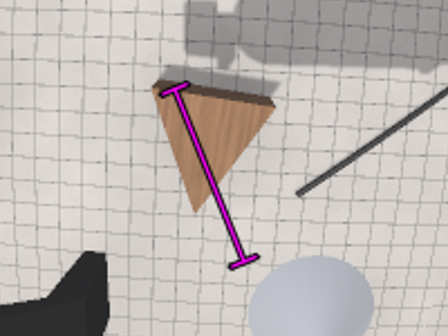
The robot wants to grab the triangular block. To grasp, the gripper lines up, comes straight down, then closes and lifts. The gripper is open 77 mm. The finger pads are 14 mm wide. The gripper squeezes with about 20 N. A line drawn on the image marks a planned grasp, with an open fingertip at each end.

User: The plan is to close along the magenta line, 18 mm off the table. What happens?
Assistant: A finger hits the triangular block on the way in.
